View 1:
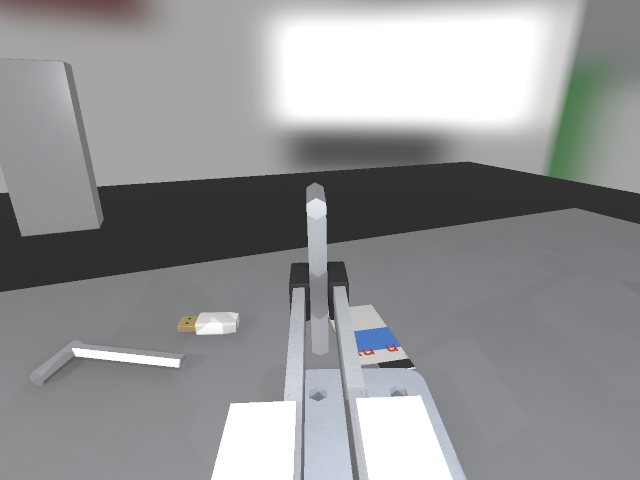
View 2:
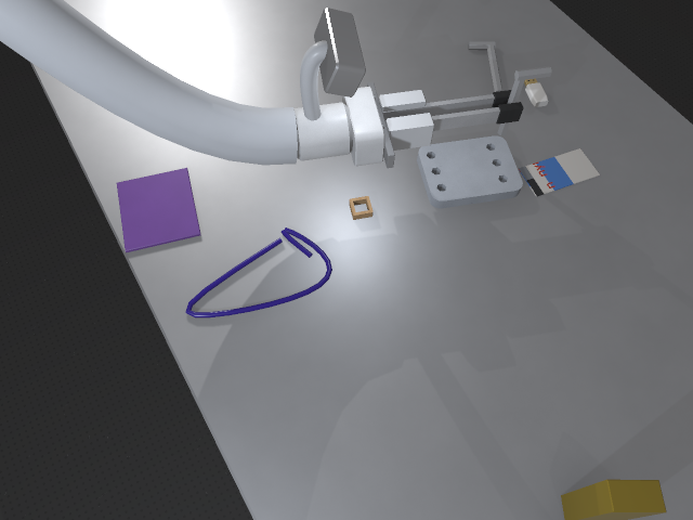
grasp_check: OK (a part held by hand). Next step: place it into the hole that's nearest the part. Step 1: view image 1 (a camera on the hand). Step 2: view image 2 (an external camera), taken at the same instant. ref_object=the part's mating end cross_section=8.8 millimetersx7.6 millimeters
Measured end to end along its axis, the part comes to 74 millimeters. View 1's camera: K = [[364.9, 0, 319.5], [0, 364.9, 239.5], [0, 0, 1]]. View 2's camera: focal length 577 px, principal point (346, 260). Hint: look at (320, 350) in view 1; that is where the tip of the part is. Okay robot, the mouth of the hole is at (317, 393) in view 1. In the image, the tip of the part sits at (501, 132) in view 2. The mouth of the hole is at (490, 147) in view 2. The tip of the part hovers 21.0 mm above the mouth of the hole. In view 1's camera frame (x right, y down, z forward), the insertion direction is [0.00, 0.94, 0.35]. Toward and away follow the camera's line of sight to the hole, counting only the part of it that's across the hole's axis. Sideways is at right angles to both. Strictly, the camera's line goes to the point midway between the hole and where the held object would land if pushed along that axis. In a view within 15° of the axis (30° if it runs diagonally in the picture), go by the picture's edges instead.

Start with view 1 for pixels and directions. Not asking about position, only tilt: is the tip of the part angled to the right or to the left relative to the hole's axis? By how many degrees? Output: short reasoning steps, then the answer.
Tip at (320, 350)
50 mm back along its center line: (317, 251)
If it were straight, that would be at (321, 251)
The difference has a component of 3.4 px to the left
At about 2.38 px/mm, that's 3.4 / 2.38 = 1.4 mm
Its back end leans asin(1.4 / 50) = 2° that way, so its tip points to the right
So: Right, 2 deg

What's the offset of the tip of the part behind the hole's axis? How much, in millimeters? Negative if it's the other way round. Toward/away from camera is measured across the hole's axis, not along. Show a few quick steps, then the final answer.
View 1: tip at (320, 350), hole at (317, 393)
View 2: tip at (501, 132), hole at (490, 147)
Let g be the gap along the axis, d the offset away from view 1's camera, and s the offset to the right in view 1
s ≈ 1.1 mm
In view 1 it looks 18.8 mm out along the axis: 0.73 g + 0.69 d = 18.8
In view 2 it looks 4.9 mm across the axis (right is positive): 0.86 d + 0.52 s = 4.9
Solving: g = 21.0 mm, d = 5.0 mm
So: 5.0
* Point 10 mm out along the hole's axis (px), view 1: (317, 376)
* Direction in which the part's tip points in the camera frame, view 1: [0.02, 0.93, 0.36]
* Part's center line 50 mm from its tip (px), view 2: (515, 92)
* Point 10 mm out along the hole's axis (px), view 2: (493, 140)
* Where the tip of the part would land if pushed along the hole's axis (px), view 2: (496, 147)
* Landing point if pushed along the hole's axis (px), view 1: (320, 386)
